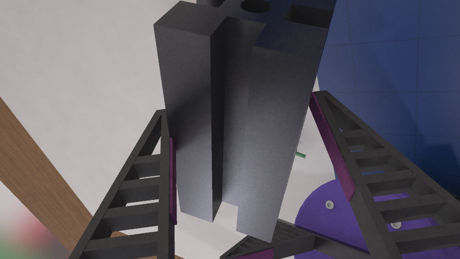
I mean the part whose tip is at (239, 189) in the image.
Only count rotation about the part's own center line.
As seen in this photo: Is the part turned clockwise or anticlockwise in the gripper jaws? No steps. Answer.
Clockwise

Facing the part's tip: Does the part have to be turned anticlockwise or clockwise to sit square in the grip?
Clockwise

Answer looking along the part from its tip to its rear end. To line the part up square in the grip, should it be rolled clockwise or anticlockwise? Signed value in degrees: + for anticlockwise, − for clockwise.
-27
